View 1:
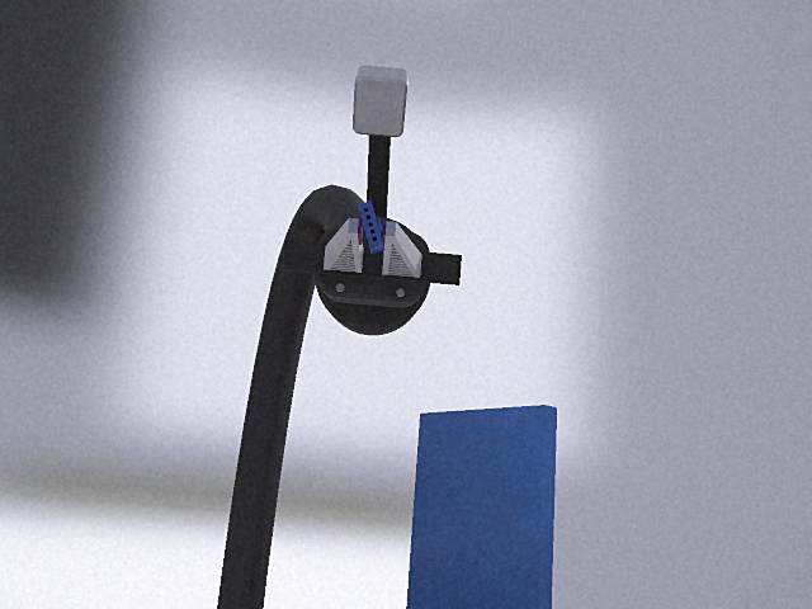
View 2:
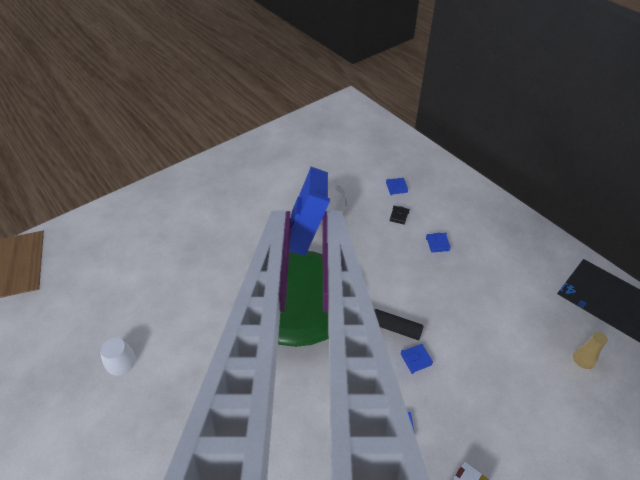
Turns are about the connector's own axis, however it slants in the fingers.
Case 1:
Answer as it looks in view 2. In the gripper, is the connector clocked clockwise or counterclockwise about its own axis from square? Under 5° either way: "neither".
clockwise
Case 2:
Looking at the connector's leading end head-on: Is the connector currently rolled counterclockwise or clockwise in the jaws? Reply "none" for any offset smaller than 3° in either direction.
counterclockwise
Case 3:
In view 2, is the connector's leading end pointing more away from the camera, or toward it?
away
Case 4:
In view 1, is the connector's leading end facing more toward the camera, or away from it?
toward
